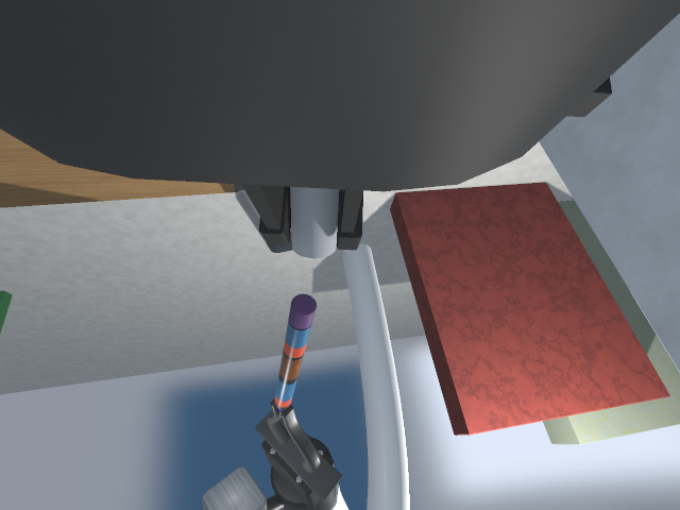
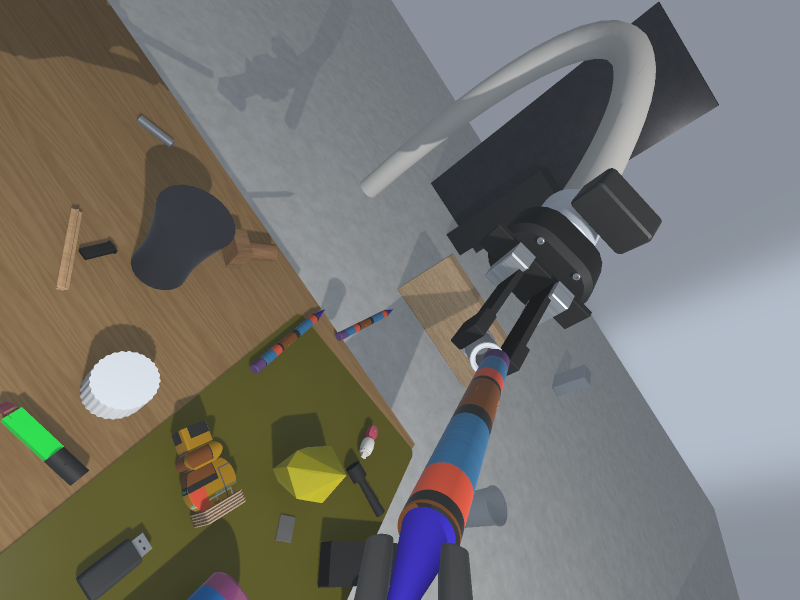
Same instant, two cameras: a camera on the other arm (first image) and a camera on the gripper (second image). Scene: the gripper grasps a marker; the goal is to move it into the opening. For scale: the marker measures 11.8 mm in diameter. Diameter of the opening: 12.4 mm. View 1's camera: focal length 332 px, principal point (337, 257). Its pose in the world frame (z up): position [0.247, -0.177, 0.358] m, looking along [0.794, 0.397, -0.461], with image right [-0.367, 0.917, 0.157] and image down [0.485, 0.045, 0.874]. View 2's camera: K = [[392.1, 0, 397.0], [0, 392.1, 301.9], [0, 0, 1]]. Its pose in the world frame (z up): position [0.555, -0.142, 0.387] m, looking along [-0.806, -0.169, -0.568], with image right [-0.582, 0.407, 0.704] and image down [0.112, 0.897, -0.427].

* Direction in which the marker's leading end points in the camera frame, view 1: [0.20, -0.68, -0.71]
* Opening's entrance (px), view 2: (487, 359)
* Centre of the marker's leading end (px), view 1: (304, 303)

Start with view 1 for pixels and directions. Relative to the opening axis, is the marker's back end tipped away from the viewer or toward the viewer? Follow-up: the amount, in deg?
12.9 degrees away

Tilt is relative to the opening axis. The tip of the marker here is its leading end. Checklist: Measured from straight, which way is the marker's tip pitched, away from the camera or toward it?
The tip is pitched 12.9° toward the camera.
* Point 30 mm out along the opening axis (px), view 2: (496, 374)

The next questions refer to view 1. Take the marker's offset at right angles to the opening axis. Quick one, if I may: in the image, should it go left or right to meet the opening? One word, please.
right

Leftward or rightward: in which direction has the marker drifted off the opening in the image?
Leftward
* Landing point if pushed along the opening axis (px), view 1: (303, 252)
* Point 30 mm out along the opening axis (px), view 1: (313, 300)
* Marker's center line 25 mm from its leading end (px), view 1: (298, 331)

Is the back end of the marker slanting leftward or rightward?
It slants leftward.

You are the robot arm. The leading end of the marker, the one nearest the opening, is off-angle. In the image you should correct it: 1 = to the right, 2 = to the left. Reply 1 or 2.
2
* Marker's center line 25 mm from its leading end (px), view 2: (490, 376)
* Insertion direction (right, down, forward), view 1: [0.05, -0.83, -0.55]

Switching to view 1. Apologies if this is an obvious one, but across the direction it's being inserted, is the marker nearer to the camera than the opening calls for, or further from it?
nearer

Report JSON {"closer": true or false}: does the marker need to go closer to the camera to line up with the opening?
{"closer": false}
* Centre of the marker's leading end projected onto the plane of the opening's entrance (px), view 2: (488, 348)
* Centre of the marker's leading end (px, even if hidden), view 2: (496, 360)
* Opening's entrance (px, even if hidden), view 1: (314, 247)

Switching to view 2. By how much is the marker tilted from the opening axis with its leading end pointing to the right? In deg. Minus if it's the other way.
14.9

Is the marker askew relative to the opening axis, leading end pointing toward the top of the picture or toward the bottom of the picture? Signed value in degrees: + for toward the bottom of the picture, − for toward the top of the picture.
-2.2

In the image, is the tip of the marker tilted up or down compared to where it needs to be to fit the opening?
up
